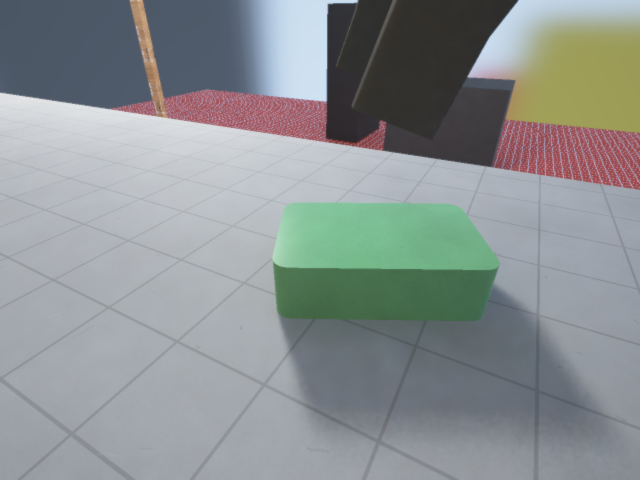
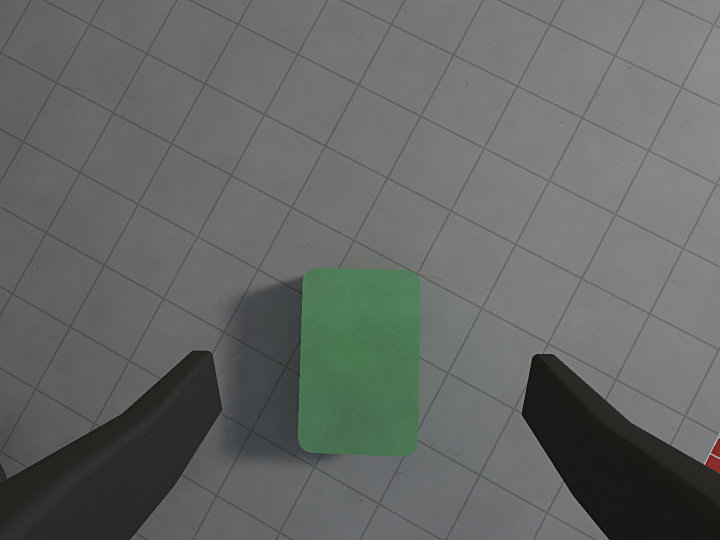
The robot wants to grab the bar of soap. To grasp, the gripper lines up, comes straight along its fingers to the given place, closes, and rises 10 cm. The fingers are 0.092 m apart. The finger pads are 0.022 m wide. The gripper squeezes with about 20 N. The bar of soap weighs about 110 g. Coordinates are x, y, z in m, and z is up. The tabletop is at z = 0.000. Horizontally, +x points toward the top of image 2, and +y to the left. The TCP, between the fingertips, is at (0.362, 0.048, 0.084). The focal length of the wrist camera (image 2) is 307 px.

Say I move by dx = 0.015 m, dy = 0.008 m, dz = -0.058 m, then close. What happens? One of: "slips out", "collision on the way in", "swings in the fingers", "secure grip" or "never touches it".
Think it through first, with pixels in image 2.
Open fingertips: (259, 312) and (448, 313)
Their height above the table: 0.026 m
Way in: clear.
The fingers overlap it by 0.004 m from their tips.
Width at the pads: 0.057 m
Once gripped, the pads press on it head-on.
Weight: about 110 g
Center of mass: (360, 354)
The pads can hold that.
Answer: secure grip

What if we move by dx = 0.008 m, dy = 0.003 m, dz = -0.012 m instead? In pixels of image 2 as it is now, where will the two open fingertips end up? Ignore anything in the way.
(227, 347) and (498, 350)

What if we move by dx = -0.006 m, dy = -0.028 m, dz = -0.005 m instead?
(313, 397) and (612, 401)

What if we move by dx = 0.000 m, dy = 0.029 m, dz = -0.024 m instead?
(174, 361) and (413, 363)

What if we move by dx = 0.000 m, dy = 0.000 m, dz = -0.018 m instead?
(242, 366) and (500, 369)
